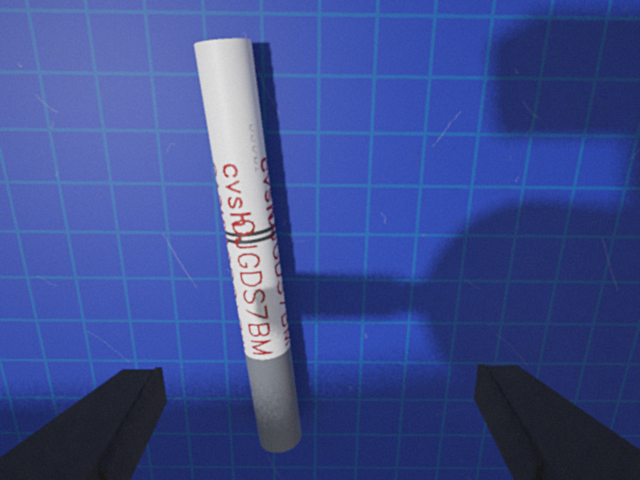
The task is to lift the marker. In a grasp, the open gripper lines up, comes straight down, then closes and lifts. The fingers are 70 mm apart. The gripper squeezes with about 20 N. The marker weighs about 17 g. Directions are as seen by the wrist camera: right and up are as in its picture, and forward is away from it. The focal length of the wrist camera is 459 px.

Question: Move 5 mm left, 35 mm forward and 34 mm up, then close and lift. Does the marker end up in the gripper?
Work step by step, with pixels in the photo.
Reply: Open fingertips: [186, 233] and [419, 231]
Their height above the table: 19 mm
Way in: clear.
Between the pads: nothing. They close 3 mm short of it.
Answer: No.
